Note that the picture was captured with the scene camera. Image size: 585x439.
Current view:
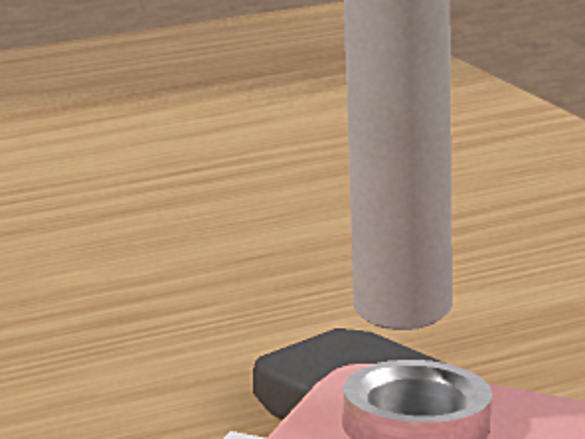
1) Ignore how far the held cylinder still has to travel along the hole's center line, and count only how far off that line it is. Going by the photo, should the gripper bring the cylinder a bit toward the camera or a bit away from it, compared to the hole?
A bit toward the camera, 5 mm.

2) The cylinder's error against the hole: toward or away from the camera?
Away

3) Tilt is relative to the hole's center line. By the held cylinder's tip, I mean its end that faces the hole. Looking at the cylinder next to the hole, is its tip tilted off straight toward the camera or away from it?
Its tip is tilted off away from the camera.

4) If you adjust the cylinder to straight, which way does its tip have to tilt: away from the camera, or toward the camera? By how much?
Toward the camera, 5 degrees

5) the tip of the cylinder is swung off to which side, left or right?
right

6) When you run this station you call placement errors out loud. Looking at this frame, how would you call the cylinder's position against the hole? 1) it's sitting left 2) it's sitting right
1

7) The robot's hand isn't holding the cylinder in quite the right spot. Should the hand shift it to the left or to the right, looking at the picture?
It should shift it to the right.
